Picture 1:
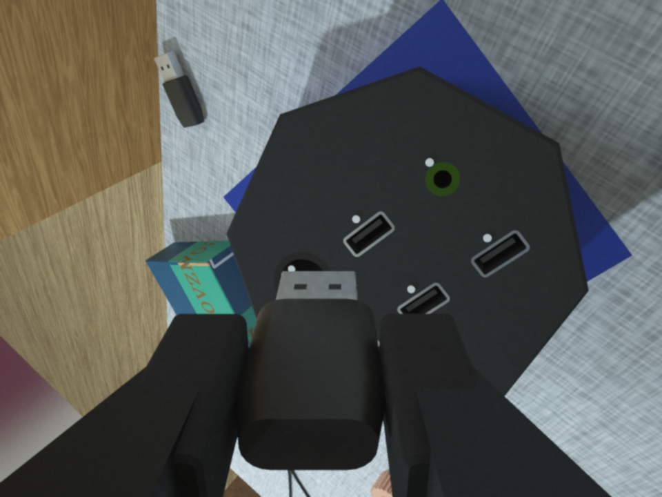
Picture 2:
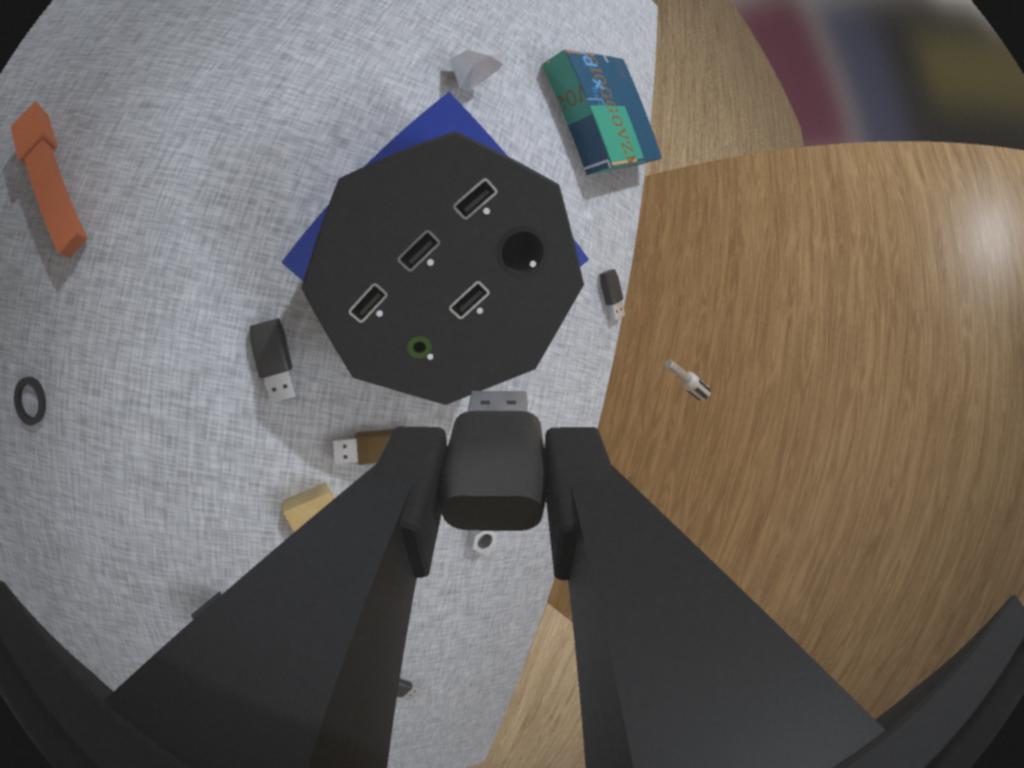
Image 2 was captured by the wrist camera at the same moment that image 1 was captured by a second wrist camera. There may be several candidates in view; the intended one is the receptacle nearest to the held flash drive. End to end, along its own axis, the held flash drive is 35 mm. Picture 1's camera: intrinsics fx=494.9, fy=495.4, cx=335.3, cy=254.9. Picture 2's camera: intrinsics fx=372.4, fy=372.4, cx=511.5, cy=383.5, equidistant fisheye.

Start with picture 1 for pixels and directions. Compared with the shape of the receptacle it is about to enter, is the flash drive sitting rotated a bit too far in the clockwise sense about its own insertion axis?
Yes
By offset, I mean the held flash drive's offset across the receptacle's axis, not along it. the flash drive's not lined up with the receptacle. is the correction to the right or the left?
to the left
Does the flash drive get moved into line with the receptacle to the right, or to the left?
left
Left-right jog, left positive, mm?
1 mm
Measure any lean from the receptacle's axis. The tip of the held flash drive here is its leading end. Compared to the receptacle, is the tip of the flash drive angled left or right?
Left.
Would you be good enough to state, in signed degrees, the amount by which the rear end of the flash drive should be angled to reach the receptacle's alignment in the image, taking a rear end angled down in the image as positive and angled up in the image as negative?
-8°
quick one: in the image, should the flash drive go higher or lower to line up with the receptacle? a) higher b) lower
b
